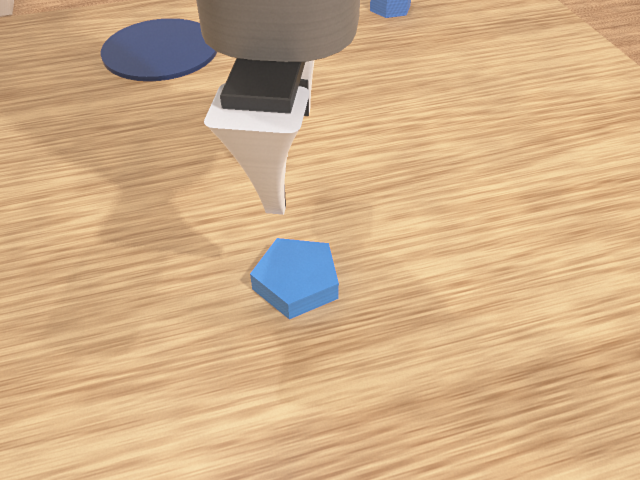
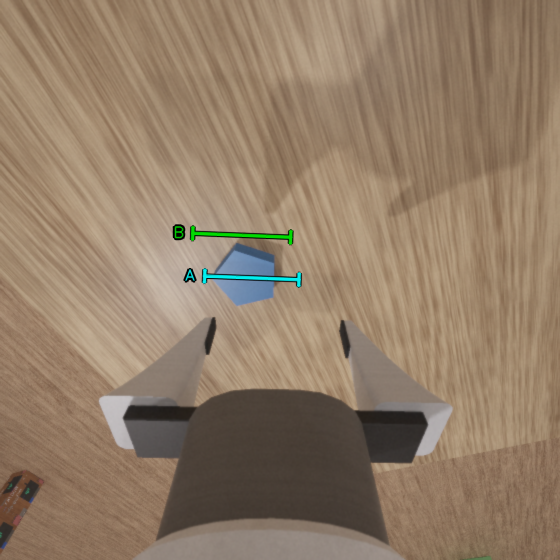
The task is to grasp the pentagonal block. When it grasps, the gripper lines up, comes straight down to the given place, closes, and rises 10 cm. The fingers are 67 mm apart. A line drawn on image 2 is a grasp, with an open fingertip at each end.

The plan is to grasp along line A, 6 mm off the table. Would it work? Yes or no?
Yes

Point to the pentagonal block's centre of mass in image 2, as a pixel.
[246, 275]
